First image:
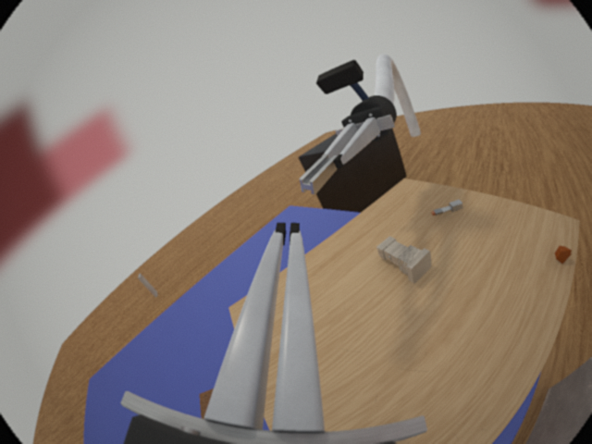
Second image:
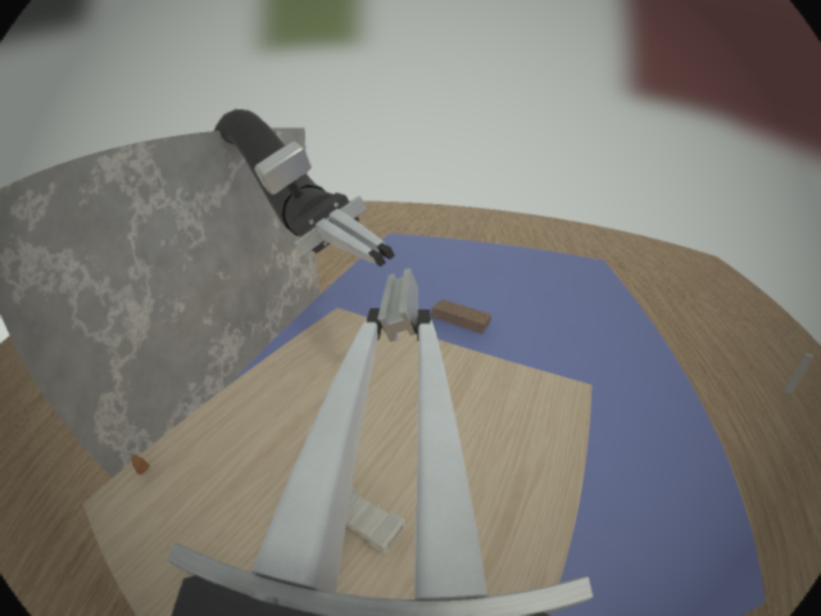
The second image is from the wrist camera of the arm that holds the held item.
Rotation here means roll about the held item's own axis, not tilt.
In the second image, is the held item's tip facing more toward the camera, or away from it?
Away

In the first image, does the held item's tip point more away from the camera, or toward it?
Toward

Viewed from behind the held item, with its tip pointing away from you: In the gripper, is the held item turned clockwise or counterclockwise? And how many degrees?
22° counterclockwise

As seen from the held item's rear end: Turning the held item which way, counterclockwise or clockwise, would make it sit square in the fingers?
Clockwise
